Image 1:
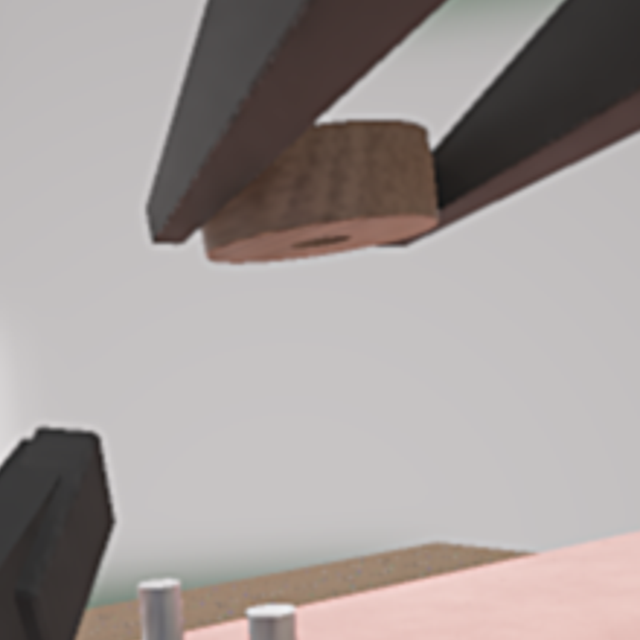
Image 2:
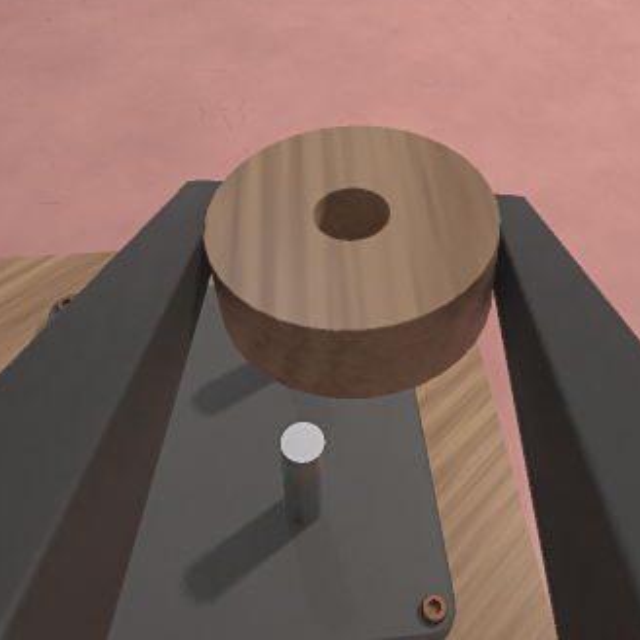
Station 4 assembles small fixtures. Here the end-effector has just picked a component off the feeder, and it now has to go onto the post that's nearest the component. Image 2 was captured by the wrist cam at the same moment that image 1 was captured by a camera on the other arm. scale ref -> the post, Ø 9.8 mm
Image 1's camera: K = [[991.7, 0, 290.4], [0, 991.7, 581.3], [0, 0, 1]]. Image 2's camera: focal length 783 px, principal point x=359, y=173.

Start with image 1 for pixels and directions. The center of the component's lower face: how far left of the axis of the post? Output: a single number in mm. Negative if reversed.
-13.7
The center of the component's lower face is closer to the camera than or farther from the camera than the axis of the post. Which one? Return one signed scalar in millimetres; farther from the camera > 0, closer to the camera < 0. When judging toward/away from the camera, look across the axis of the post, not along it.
-4.5
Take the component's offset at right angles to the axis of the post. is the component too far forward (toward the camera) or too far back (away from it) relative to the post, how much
too far forward, 4.5 mm
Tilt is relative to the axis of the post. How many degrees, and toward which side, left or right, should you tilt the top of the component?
5 degrees, right
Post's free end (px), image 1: x=271, y=610
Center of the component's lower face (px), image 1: x=321, y=242
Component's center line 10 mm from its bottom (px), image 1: x=313, y=184
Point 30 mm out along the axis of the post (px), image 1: x=260, y=457
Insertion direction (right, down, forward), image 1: [0.06, 0.98, 0.19]
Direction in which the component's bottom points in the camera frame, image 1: [0.14, 0.97, 0.19]
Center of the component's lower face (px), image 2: x=355, y=283
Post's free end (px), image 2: x=302, y=441
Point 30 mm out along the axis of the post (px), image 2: x=300, y=364
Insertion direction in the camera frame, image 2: [-0.04, 0.74, 0.67]
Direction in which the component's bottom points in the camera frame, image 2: [0.04, 0.76, 0.65]
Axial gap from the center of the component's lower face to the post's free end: 68.1 mm
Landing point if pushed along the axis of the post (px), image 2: x=344, y=489
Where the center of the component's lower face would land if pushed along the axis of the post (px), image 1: x=341, y=611
